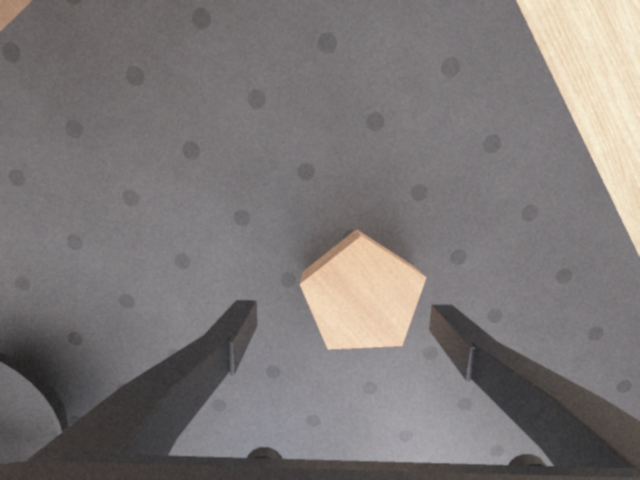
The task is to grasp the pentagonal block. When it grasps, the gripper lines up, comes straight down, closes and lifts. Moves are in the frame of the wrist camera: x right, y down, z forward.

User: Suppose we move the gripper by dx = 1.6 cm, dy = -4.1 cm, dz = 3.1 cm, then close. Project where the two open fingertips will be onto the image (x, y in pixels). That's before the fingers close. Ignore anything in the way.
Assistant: (298, 226) and (436, 229)

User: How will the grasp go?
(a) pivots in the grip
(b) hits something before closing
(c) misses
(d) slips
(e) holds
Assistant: d

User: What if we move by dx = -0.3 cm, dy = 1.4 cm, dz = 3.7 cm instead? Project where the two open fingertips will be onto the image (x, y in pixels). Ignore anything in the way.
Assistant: (266, 319) and (398, 322)

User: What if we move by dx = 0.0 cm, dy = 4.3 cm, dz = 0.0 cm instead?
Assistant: (257, 408) and (429, 413)

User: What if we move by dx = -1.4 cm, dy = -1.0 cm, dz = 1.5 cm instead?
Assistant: (236, 285) and (390, 288)

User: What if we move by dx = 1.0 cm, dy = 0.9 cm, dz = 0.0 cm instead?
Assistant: (278, 333) and (451, 337)

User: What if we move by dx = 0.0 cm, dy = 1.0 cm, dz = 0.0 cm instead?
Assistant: (257, 334) and (429, 338)

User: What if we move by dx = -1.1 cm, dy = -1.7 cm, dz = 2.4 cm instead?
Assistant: (247, 269) and (391, 272)

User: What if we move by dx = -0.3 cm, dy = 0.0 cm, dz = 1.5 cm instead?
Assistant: (259, 305) and (412, 308)
